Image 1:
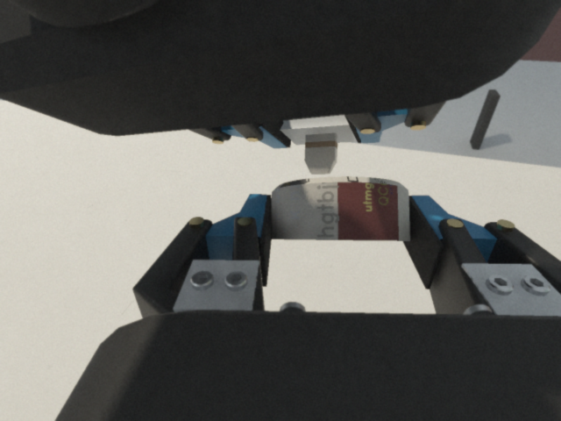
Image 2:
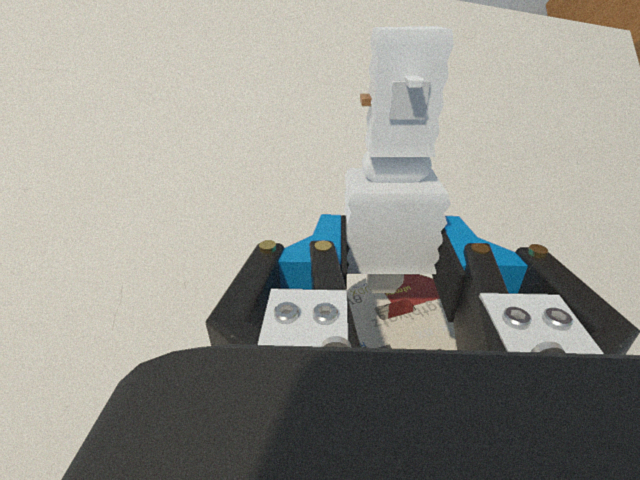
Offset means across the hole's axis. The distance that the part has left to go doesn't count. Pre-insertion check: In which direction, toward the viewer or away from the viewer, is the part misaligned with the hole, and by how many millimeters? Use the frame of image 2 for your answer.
Away from the viewer, 2 mm

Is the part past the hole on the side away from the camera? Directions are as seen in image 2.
Yes

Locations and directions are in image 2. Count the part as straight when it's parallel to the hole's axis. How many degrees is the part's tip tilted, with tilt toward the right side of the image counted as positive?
-2°

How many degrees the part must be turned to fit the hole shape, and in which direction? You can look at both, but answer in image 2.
18° counterclockwise

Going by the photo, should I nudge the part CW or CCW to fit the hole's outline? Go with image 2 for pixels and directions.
Nudge it 18° CCW.

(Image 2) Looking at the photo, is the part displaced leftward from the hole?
Yes

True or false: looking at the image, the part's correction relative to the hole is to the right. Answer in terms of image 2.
True

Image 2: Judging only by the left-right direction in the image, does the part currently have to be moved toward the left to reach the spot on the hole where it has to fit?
No
